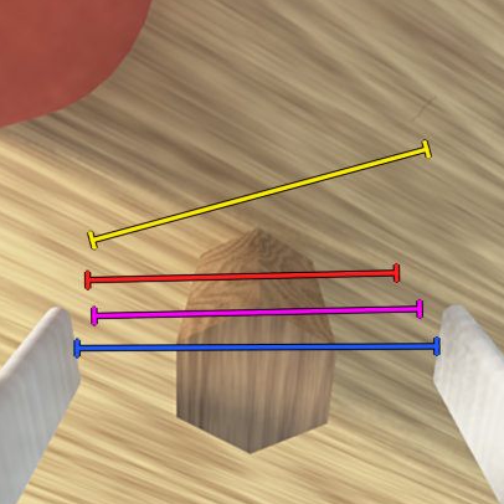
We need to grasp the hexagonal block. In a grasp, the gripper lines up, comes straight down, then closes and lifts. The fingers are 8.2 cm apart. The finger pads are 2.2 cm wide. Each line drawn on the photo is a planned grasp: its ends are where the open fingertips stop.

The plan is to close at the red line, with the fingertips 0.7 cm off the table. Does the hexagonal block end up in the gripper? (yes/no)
yes
